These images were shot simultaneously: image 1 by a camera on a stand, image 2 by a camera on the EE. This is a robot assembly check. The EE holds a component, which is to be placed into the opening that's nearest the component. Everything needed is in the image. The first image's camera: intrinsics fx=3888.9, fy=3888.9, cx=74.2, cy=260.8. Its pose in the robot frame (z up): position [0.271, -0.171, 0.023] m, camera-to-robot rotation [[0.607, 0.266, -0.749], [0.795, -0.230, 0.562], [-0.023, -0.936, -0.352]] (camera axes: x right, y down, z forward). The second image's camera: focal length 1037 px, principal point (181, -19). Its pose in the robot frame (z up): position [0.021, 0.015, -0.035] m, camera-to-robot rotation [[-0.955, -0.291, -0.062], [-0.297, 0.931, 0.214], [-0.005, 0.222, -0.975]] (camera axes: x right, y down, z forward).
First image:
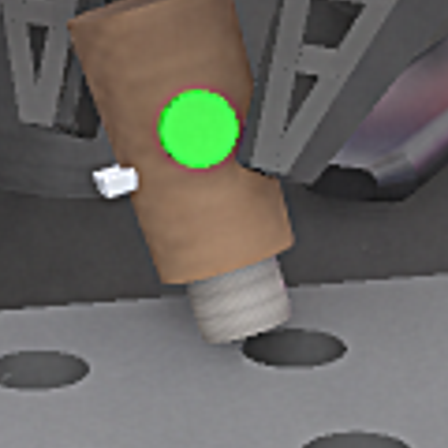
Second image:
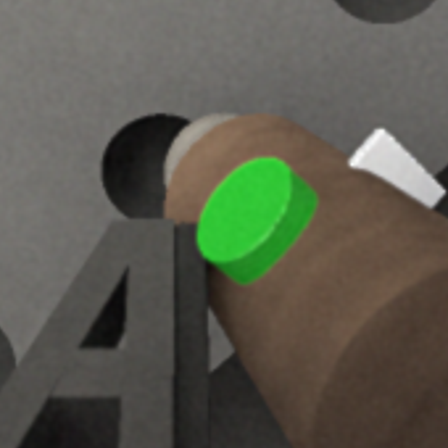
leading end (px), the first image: (248, 328)
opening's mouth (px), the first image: (294, 348)
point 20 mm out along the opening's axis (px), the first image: (293, 146)
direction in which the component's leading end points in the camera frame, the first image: [0.30, 0.94, 0.14]
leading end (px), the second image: (215, 164)
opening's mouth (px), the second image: (161, 171)
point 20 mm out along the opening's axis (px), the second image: (154, 301)
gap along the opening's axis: 1.6 mm
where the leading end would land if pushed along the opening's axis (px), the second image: (215, 156)
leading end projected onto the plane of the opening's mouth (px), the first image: (248, 343)
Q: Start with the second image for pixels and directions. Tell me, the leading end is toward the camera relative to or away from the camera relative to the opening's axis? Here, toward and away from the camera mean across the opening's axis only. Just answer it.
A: toward
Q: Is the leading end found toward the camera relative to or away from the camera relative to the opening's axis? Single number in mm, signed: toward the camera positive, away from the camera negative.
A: 1.3
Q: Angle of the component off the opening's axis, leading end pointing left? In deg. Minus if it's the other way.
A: 20
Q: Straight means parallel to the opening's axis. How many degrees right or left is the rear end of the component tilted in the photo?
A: 20° right.
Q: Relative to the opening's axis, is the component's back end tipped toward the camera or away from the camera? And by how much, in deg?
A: 0 degrees
